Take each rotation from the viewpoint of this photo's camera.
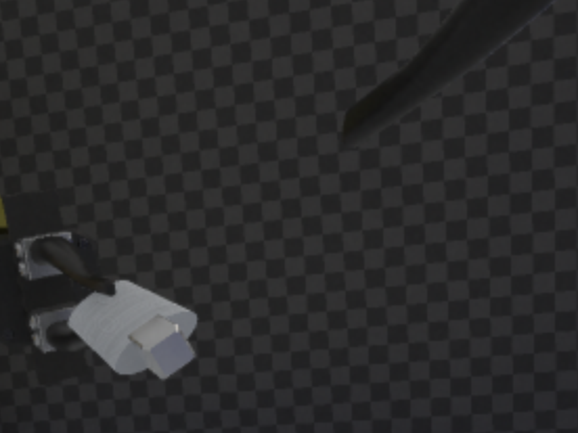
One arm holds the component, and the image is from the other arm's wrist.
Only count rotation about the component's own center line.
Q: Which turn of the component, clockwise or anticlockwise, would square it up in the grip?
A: clockwise

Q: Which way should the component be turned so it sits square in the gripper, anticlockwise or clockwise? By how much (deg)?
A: clockwise, 23.7°
